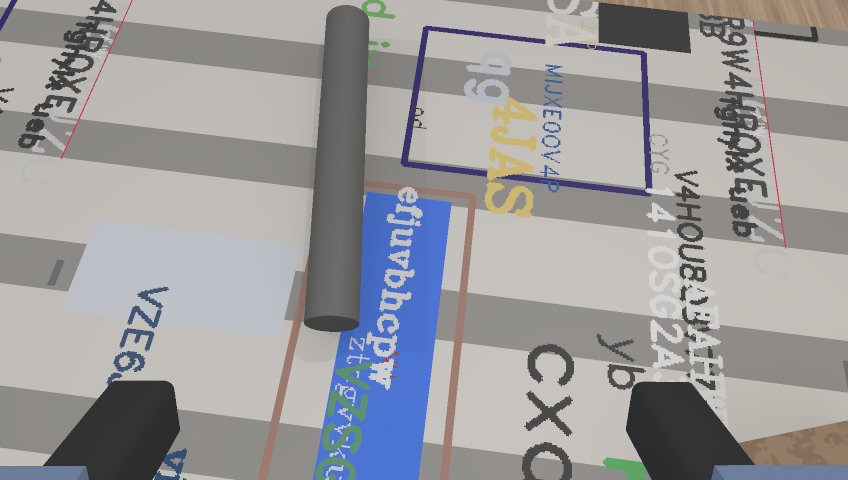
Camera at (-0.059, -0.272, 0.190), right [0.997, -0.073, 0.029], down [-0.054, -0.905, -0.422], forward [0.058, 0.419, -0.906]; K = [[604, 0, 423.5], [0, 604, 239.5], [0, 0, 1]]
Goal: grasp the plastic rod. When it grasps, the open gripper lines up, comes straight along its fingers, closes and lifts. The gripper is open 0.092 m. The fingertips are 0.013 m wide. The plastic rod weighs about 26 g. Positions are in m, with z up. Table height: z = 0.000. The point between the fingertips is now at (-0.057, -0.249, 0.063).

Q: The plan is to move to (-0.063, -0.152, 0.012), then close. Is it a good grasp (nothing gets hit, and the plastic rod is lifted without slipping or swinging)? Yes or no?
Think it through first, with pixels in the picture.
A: Open fingertips: (238, 143) and (502, 147)
Their height above the table: 0.012 m
Way in: clear.
The fingers overlap it by 0.013 m from their tips.
Width at the pads: 0.015 m
Once gripped, the pads press on it about 15° from head-on.
Weight: about 26 g
Center of mass: (340, 154)
The pads can hold that.
Answer: Yes

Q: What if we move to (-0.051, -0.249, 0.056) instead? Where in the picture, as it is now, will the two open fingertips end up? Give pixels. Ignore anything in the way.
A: (222, 406) and (645, 406)
